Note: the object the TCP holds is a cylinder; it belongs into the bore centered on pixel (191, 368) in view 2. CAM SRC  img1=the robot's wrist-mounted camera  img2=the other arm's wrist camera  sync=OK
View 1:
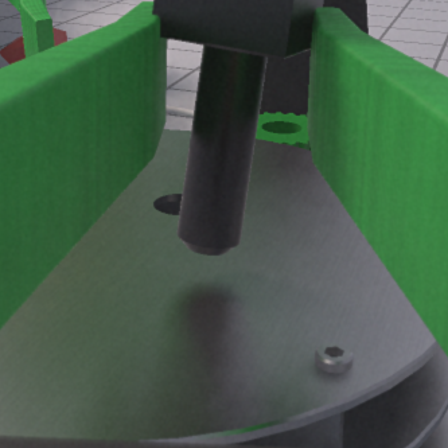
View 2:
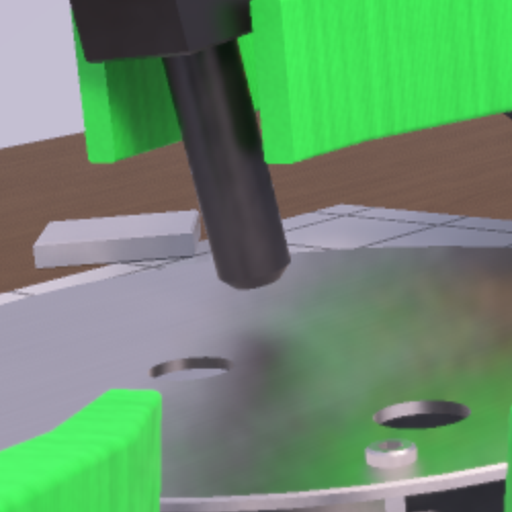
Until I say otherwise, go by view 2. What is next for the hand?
Tilt the cylinder's top 8.4 degrees right, pivoting on its bottom. Shift the cylinder 10.2 mm left and 27.9 mm to the near side. Then guide it straight in.
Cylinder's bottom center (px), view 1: [207, 248]
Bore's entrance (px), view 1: [181, 204]
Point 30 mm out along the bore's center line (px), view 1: [184, 58]
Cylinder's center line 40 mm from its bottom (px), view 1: [240, 13]
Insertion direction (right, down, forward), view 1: [-0.03, 0.98, 0.20]
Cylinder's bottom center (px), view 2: [257, 281]
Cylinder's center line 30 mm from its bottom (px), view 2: [206, 75]
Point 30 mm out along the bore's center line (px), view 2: [166, 136]
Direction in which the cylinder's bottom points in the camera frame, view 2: [0.22, 0.92, 0.32]
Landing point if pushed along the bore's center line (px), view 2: [260, 311]
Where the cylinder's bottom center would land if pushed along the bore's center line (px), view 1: [206, 272]
